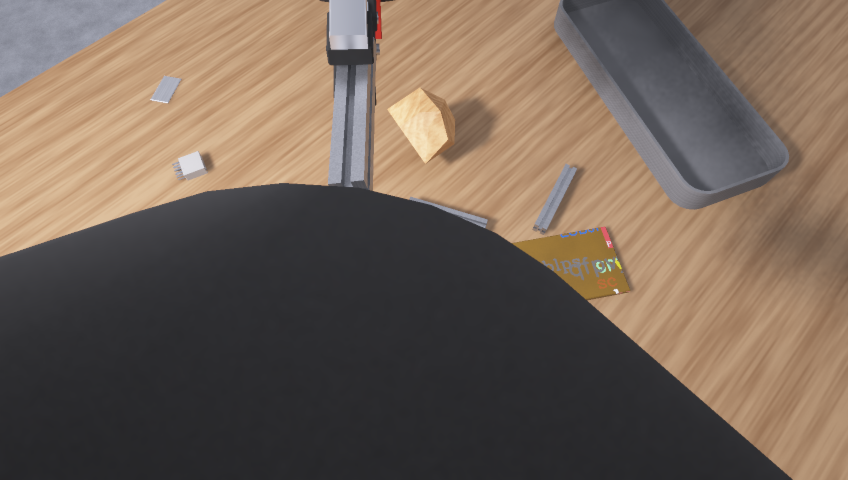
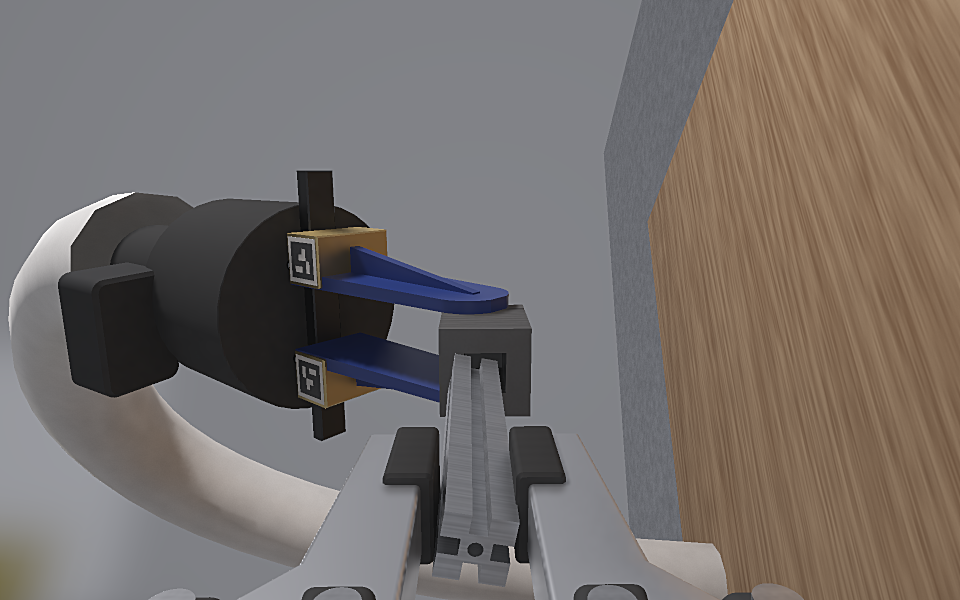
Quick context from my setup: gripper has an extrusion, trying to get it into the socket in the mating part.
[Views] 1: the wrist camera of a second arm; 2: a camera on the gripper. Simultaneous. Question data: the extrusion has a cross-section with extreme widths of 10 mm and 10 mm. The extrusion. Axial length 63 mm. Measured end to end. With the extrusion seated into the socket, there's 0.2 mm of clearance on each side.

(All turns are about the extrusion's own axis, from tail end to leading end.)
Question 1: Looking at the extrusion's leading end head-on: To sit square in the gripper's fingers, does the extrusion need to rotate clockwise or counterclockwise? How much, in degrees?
10.7 degrees clockwise
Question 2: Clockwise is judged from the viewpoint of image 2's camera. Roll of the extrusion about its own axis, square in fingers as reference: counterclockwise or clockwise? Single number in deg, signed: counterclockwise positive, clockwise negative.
-10.7
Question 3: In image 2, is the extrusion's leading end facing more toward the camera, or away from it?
away
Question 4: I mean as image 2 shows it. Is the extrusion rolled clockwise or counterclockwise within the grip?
clockwise
